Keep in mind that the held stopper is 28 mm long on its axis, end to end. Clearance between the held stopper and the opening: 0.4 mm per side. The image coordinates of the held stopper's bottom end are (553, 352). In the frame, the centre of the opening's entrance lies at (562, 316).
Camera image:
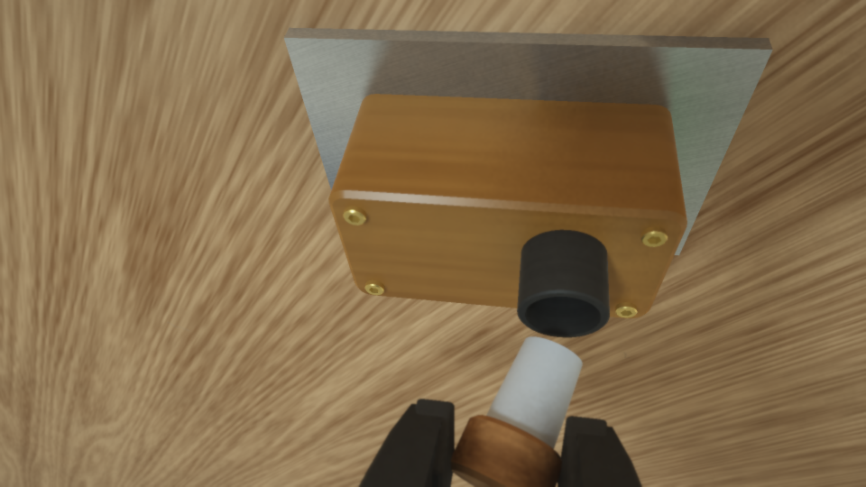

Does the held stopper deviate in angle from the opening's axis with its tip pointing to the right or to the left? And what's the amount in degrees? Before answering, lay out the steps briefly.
Tip at (553, 352)
20 mm back along its center line: (511, 450)
If it were straight, that would be at (550, 458)
The difference has a component of 39.7 px to the left
At about 5.83 px/mm, that's 39.7 / 5.83 = 6.8 mm
Its tail end leans asin(6.8 / 20) = 20° that way, so its tip points to the right
So: Right, 20 degrees
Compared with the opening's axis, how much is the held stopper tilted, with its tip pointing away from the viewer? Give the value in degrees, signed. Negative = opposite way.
-7
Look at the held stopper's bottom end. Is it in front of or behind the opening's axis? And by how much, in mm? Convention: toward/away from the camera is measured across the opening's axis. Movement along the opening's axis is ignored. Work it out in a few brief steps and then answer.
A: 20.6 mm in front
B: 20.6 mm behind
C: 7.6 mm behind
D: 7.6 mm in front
Tip at (553, 352), opening at (562, 316)
Gap along the axis ≈ 3.6 mm
Pushed straight in, it lands at (553, 336)
Its miss has a component of 19.8 px away from the viewer
Scale that way ≈ 2.62 px/mm
Offset = 19.8 / 2.62 = 7.6 mm
So: C
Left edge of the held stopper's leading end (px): (524, 341)
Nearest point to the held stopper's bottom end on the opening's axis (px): (562, 333)
